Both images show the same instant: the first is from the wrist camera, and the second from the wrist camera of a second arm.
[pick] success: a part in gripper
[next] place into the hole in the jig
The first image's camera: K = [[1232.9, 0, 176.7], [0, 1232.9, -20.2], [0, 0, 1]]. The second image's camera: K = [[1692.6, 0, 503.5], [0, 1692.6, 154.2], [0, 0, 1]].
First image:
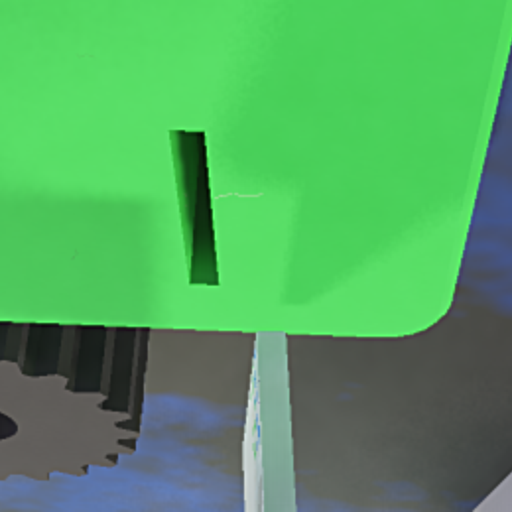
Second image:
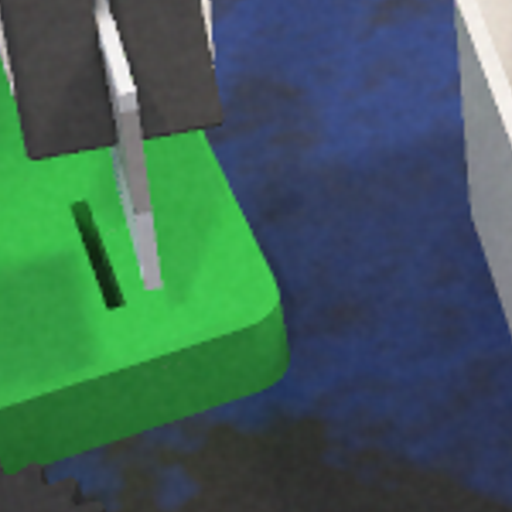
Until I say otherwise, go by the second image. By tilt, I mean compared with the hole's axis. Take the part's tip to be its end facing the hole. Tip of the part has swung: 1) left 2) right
1
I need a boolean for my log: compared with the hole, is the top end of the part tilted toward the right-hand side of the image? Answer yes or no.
yes
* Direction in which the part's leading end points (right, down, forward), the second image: [-0.03, 0.78, 0.62]
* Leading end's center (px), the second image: (137, 232)
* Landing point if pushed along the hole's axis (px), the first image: (265, 276)
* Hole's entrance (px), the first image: (196, 215)
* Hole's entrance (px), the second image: (96, 252)
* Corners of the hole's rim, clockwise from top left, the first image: (168, 130), (204, 130), (219, 285), (189, 284)
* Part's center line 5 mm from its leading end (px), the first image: (265, 456)
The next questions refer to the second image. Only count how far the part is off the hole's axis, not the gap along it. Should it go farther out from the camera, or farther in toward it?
Farther out from the camera, 9.7 mm.
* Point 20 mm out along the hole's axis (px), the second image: (67, 144)
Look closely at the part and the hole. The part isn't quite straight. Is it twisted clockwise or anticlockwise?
clockwise
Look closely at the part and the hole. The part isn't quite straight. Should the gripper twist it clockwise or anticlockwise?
anticlockwise
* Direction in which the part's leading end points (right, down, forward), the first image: [0.00, -0.77, 0.64]
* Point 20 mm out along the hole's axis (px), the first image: (177, 474)
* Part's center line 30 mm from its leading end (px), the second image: (111, 50)
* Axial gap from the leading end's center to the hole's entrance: 10.1 mm
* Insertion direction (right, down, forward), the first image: [0.08, -0.77, 0.64]
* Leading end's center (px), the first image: (262, 393)
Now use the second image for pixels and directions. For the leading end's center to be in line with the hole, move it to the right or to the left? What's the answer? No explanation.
Left
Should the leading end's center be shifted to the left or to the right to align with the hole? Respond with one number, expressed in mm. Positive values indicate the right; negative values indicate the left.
-6.1
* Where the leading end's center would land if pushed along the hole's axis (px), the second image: (151, 286)
